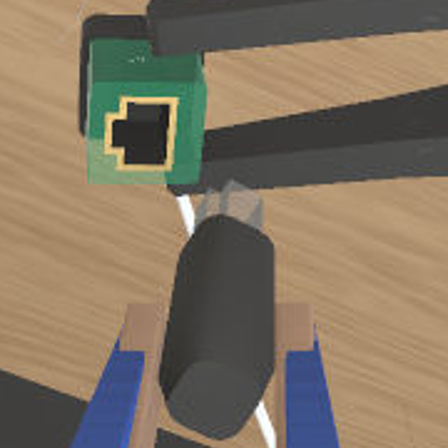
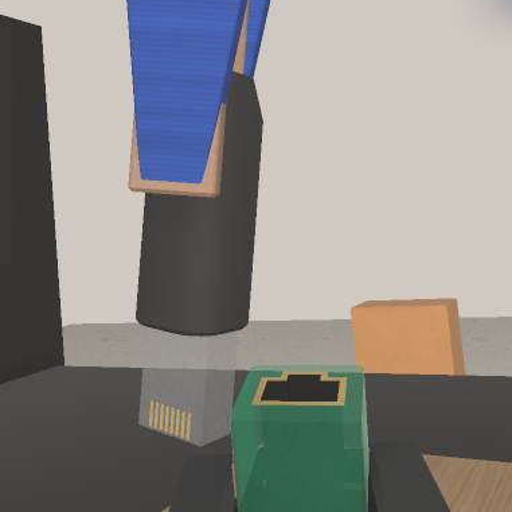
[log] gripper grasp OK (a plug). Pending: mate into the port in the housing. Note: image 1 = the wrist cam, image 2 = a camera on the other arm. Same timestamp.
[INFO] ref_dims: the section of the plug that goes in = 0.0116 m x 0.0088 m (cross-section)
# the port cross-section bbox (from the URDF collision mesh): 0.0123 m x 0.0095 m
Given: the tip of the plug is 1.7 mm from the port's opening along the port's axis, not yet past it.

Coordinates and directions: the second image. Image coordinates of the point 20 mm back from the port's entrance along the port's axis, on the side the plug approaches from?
(292, 271)

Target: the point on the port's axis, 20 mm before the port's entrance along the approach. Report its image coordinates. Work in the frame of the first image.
(154, 203)

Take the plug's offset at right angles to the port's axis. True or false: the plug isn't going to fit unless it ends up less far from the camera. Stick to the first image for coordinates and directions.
True

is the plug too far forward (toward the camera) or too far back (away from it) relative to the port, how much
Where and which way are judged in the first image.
too far back, 17.9 mm

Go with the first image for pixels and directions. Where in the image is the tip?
(230, 212)

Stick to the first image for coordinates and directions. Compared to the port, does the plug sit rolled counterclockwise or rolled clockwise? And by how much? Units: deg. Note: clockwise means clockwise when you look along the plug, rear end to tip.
25° clockwise

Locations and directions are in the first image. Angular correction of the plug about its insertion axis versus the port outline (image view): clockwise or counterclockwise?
counterclockwise

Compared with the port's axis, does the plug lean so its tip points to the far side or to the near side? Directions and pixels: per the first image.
far side

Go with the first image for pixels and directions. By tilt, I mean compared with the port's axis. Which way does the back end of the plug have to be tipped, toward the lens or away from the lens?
Away from the lens

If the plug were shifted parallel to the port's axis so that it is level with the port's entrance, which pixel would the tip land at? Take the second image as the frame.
(185, 441)

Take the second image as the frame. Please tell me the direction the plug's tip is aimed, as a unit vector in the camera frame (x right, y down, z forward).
[-0.07, 1.00, -0.03]

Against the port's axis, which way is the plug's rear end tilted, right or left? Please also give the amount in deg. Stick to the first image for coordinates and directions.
9° left

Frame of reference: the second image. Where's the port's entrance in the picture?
(300, 390)

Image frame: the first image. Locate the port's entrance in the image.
(146, 134)

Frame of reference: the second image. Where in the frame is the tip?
(184, 429)

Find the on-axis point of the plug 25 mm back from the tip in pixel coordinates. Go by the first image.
(223, 290)

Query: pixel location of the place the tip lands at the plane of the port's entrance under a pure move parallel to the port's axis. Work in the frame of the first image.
(228, 206)
